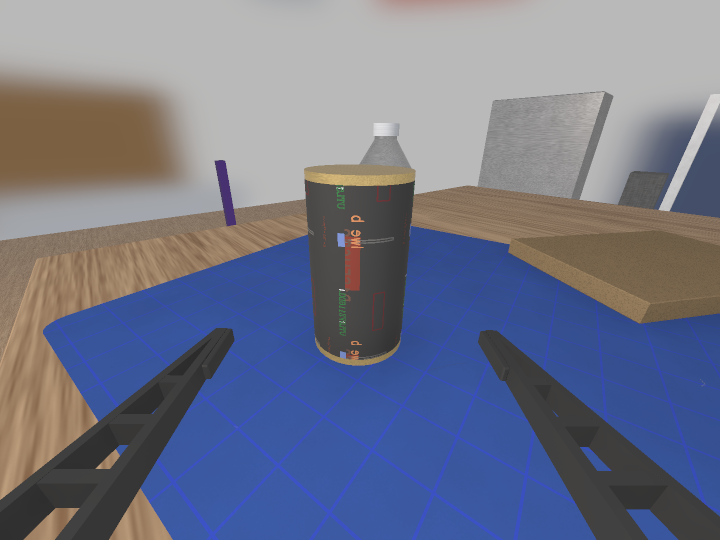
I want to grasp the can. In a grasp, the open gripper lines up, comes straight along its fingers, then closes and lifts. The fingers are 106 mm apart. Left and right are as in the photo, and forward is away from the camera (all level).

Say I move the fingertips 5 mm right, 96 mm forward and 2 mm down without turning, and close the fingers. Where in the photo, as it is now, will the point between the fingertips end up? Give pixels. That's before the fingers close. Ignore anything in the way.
(364, 256)

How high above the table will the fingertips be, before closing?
59 mm

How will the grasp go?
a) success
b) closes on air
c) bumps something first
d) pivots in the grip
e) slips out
a

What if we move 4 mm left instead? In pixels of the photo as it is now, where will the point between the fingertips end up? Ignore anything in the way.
(348, 336)

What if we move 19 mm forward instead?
(357, 311)

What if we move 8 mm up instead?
(356, 320)

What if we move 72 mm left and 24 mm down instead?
(201, 375)

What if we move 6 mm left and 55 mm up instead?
(341, 208)

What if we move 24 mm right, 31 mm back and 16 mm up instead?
(433, 357)

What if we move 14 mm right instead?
(390, 335)

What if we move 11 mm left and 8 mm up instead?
(330, 319)
